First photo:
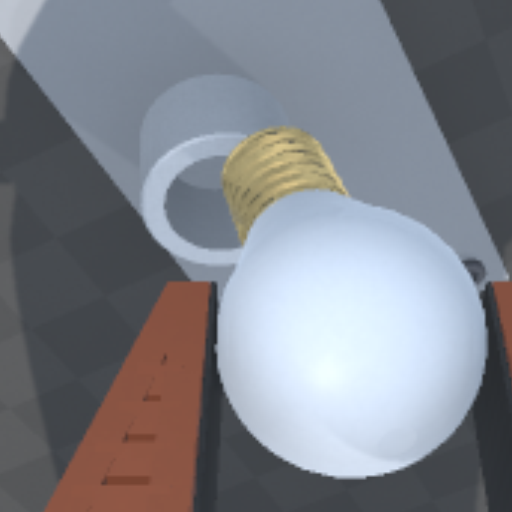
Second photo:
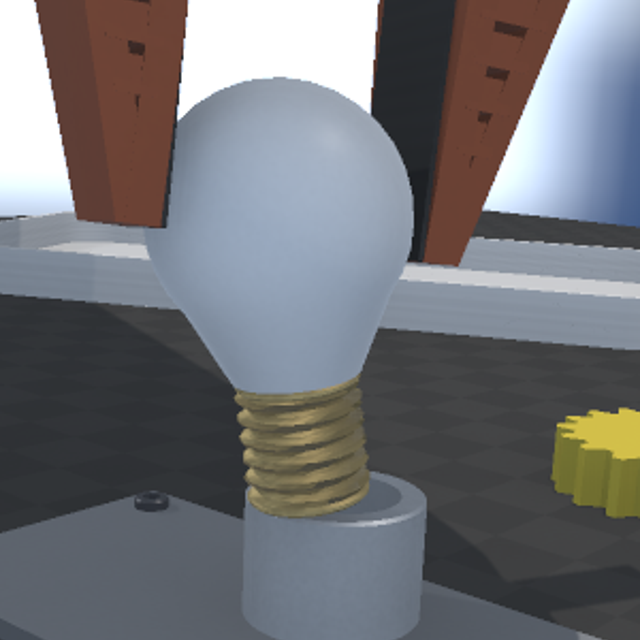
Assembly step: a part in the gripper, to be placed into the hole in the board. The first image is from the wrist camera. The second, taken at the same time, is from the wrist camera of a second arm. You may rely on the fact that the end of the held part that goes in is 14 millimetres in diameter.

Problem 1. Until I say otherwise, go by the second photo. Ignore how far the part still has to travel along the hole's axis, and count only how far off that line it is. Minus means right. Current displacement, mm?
3.1 mm

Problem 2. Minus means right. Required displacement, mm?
-3.1 mm

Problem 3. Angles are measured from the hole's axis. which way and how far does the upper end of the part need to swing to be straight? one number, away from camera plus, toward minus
+3.3°

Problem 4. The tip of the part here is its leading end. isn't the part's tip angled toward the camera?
no

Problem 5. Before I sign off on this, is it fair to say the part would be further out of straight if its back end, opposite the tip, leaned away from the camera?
No

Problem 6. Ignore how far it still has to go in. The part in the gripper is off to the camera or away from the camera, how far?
To the camera, 8.5 mm.

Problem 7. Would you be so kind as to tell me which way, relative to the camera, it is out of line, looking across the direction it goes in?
Toward the camera

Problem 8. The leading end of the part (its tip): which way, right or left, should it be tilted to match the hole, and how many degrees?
Left, 8.0°

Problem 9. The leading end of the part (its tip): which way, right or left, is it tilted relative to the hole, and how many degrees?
Right, 8.0°

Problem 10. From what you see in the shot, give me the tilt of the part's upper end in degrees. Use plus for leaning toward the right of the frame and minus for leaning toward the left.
-8.0°
